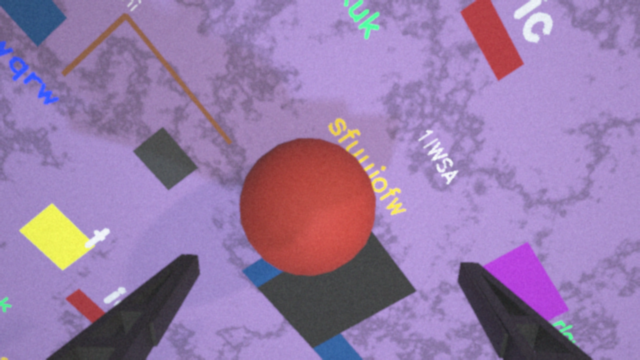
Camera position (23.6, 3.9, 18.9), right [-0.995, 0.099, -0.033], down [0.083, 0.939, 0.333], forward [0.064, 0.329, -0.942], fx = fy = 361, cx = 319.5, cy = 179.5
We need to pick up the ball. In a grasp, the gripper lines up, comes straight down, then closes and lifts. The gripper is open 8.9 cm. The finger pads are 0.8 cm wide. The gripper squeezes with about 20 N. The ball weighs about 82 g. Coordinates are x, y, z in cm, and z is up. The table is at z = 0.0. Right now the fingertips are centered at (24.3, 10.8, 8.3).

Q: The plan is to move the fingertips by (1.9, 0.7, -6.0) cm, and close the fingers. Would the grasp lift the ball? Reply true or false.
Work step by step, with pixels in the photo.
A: Open fingertips: (207, 214) and (381, 218)
Their height above the table: 2.3 cm
Way in: clear.
The fingers overlap it by 4.0 cm from their tips.
Width at the pads: 6.1 cm
Once gripped, the pads press on it about 20° from head-on.
Weight: about 82 g
Center of mass: (308, 205), 1.0 cm horizontally from the middle of where it's gripped
The pads can hold that.
Answer: true
